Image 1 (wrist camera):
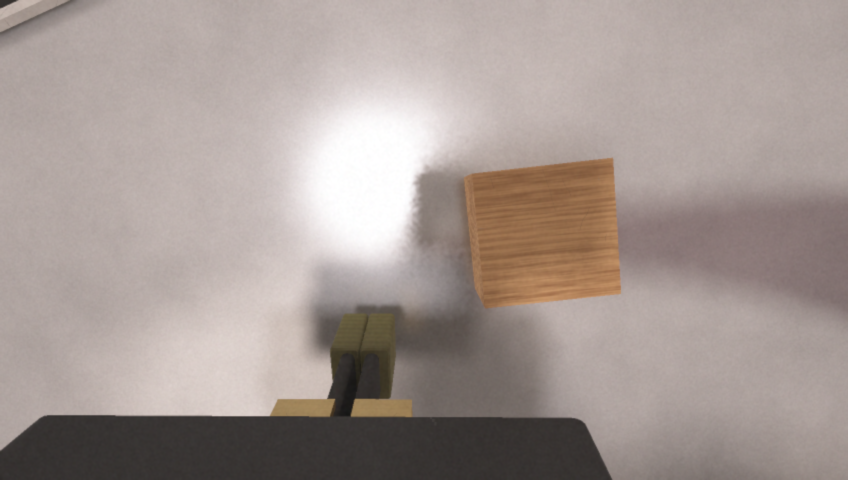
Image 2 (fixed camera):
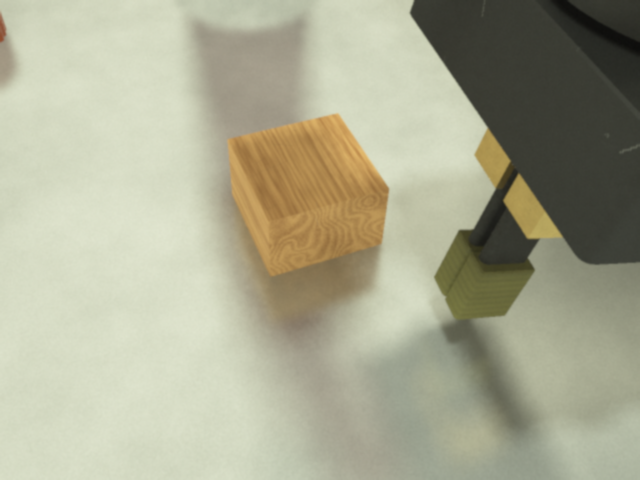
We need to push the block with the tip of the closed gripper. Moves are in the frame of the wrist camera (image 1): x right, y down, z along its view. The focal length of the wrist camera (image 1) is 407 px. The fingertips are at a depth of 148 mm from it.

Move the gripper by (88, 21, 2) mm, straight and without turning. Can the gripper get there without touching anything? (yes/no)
yes

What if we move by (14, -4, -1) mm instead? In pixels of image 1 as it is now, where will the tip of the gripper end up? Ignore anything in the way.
(407, 325)
